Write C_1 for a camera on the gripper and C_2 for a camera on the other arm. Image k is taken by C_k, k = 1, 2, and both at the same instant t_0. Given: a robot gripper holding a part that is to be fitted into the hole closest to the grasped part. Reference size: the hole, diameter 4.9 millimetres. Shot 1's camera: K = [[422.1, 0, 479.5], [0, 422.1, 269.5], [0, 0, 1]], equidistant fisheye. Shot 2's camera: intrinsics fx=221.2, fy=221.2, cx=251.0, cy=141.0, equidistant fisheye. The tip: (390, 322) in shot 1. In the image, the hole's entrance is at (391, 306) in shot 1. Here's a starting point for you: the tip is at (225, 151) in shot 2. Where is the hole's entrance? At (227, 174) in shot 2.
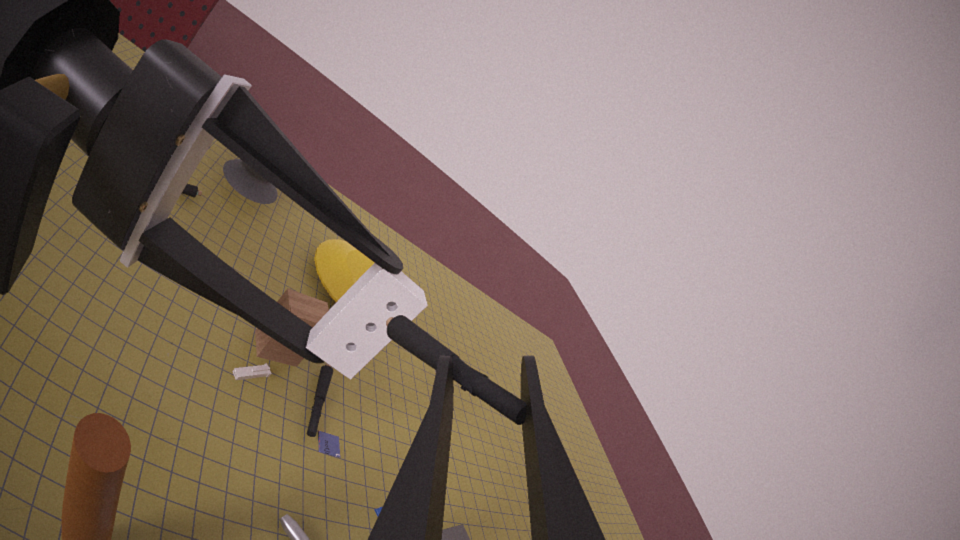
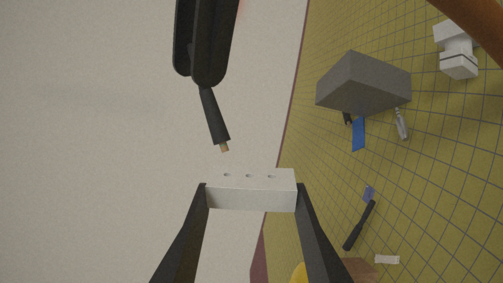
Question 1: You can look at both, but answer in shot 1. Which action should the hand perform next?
Tilt the part's back end 29° to the left, pivoting on its tip. Shift the part 1.1 mm to the right and 1.5 mm further from the camera. Then push it straight in.

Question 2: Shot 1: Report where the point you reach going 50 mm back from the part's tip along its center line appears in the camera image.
(472, 380)

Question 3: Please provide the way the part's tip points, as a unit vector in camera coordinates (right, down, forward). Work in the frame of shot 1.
[-0.67, -0.29, 0.69]

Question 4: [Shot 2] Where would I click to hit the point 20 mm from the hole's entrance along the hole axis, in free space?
(226, 144)

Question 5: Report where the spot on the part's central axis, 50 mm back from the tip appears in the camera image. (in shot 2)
(200, 74)

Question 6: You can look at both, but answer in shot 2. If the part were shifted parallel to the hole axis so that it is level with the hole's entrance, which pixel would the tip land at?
(226, 175)

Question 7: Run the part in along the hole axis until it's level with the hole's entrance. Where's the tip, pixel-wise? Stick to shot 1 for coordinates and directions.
(389, 304)

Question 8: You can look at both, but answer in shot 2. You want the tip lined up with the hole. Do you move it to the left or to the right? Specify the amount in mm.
right, 0.6 mm
